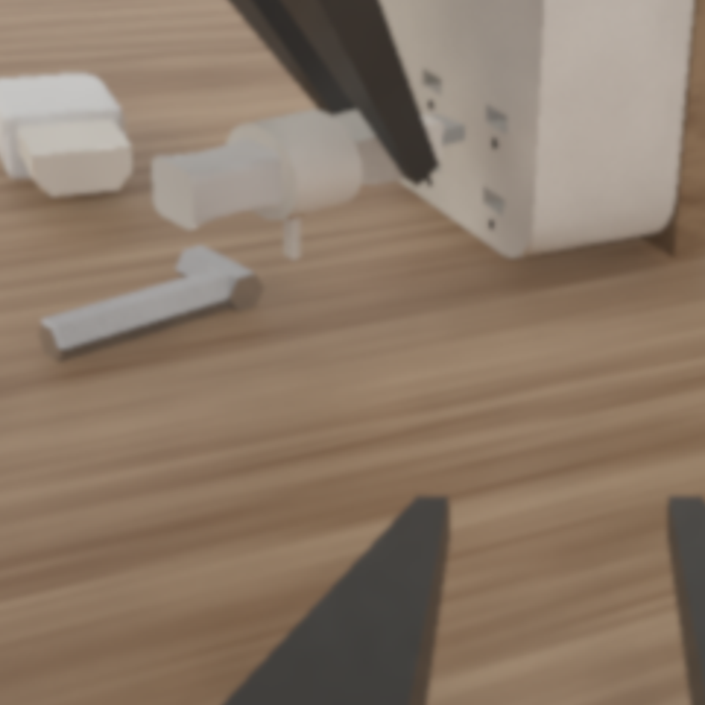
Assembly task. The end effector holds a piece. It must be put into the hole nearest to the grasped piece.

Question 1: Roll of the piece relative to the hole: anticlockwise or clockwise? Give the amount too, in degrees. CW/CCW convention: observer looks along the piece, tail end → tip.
Can't tell exactly from this view: probably between 9 degrees clockwise and 23 degrees anticlockwise. A closer look or another angle would help.
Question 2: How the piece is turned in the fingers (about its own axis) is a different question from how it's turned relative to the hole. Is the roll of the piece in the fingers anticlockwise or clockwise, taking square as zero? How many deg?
Can't tell exactly from this view: probably between 6 degrees clockwise and 27 degrees anticlockwise. A closer look or another angle would help.
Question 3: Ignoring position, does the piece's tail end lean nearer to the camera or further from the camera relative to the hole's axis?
Nearer
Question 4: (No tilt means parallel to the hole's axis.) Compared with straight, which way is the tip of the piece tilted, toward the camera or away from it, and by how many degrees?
Away from the camera, 14°
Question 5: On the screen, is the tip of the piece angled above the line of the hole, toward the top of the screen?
Yes
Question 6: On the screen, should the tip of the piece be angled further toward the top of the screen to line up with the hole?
No
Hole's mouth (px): [496, 119]
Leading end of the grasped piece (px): [451, 126]
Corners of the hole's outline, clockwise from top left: [485, 104], [507, 116], [506, 134], [485, 121]
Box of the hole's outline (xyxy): [485, 104, 507, 134]
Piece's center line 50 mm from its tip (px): [205, 185]
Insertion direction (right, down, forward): [0.85, -0.19, 0.49]
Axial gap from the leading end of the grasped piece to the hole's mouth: 10 mm
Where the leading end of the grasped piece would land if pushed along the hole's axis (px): [500, 120]
